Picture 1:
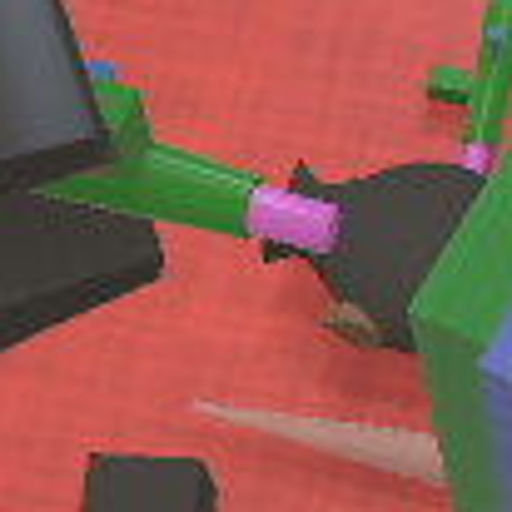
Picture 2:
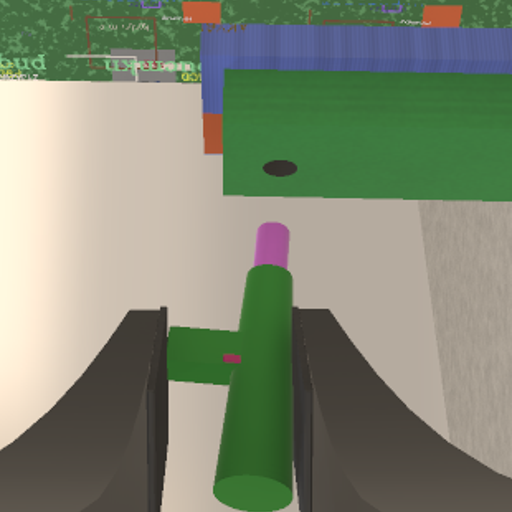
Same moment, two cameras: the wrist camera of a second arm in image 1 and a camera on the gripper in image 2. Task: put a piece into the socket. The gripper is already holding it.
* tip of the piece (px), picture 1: (332, 230)
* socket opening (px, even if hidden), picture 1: (481, 246)
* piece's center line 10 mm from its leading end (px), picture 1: (218, 198)
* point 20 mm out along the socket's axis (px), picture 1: (278, 151)
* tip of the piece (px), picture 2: (273, 231)
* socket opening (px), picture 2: (280, 168)
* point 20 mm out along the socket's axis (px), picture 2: (280, 312)
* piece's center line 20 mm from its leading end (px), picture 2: (262, 375)
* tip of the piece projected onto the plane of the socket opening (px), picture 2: (273, 149)
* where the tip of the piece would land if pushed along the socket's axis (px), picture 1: (452, 287)

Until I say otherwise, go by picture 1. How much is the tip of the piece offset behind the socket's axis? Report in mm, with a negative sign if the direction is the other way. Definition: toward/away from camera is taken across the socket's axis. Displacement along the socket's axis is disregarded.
-3.0

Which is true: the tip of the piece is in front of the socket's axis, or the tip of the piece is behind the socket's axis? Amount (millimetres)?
3.0 mm in front

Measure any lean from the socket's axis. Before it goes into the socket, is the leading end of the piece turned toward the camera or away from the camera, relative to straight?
away

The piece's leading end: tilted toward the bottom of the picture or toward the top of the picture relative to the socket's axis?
up

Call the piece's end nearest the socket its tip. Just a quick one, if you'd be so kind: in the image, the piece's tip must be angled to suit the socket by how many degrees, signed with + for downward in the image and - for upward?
+9.5°

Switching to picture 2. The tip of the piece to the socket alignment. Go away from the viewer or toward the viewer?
away

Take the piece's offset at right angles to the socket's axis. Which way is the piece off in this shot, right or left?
It's off to the left.

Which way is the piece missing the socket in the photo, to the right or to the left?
It's missing it to the left.
